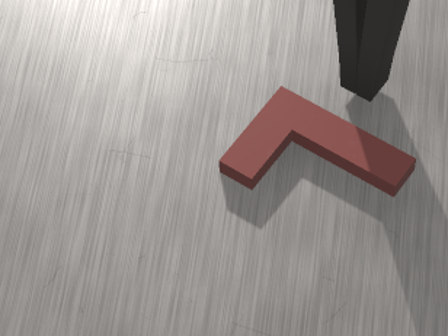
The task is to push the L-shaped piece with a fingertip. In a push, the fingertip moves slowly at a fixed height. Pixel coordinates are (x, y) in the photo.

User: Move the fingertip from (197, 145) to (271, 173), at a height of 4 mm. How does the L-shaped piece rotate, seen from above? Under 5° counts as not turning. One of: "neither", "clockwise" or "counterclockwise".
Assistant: counterclockwise
